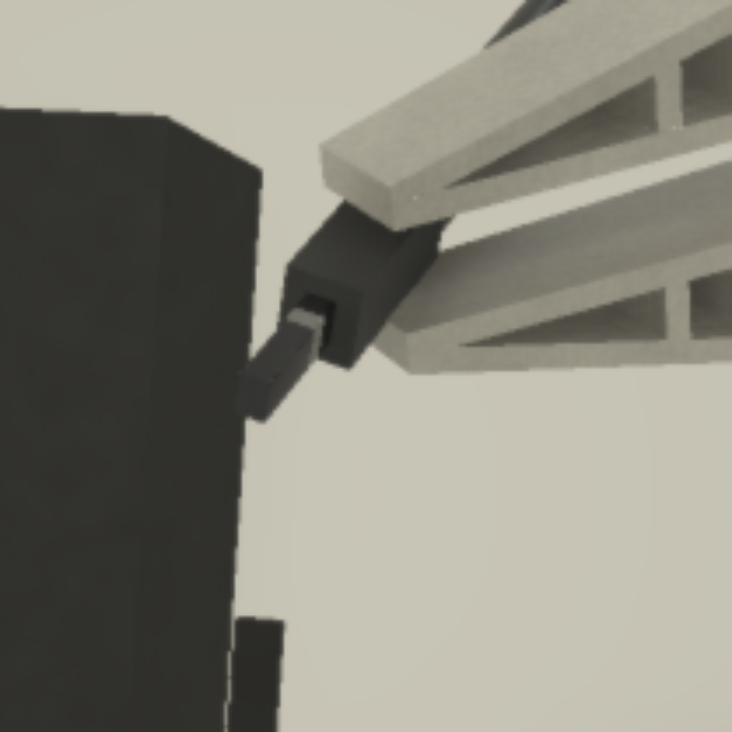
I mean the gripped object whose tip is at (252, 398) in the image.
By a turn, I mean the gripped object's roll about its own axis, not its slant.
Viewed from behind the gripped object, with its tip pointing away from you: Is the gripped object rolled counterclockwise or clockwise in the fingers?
Counterclockwise

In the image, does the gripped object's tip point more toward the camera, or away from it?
Toward
